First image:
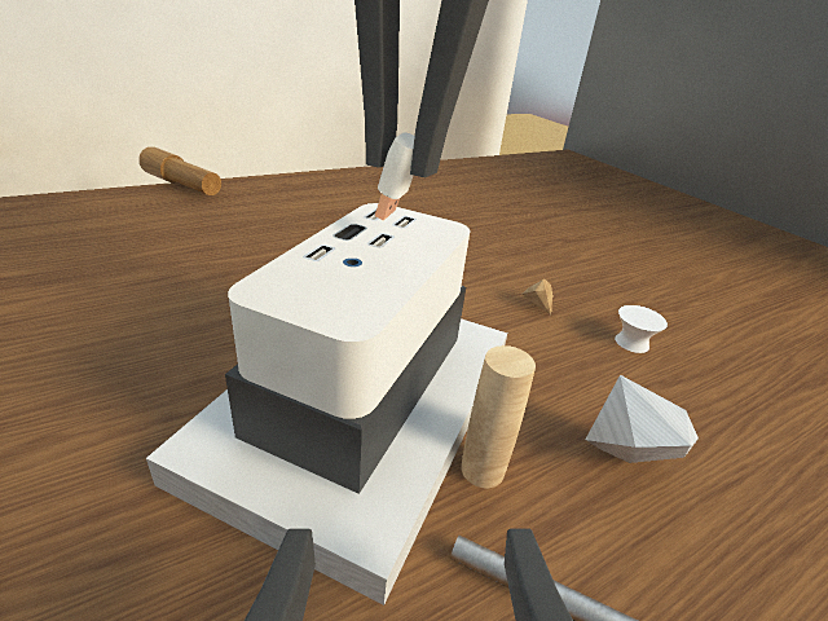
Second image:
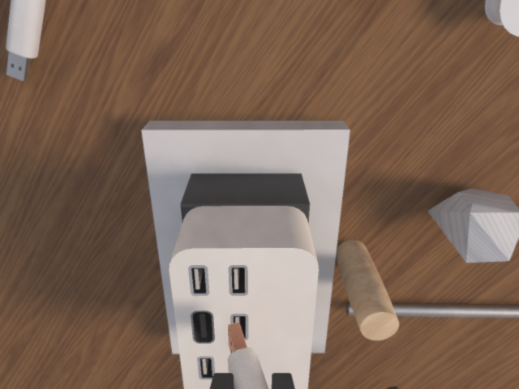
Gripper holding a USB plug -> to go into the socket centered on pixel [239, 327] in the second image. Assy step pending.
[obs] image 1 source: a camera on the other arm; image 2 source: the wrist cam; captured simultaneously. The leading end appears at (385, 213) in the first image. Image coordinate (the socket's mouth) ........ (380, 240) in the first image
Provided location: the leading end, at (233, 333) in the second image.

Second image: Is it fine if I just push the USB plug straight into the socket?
No. Swing the USB plug's back end 16 degrees left and 5 degrees towards the camera, pivoting on its leading end. Move the USB plug 2.2 mm right and 6.5 mm away from the camera. Then push it straight in.

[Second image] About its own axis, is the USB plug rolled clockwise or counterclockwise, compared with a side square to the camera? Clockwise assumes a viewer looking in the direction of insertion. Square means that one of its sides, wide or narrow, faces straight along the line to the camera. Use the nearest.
Clockwise
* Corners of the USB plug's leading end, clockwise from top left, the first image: (374, 216), (387, 205), (395, 210), (383, 221)
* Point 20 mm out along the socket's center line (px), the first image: (383, 195)
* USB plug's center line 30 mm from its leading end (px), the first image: (405, 150)
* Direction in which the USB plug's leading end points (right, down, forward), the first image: [-0.30, 0.67, 0.68]
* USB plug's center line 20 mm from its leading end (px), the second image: (247, 380)
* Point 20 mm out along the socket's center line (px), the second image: (237, 368)
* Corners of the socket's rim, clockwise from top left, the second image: (233, 315), (245, 315), (245, 338), (233, 338)
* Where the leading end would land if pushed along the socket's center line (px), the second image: (234, 315)
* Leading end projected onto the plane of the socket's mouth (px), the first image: (384, 233)

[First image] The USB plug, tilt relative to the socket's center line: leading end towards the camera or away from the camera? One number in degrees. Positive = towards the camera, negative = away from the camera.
-12

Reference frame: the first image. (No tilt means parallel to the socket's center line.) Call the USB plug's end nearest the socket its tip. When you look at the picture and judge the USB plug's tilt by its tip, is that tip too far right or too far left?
The tip is too far left.

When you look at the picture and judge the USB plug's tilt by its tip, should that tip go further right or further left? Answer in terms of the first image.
The tip should go further right.
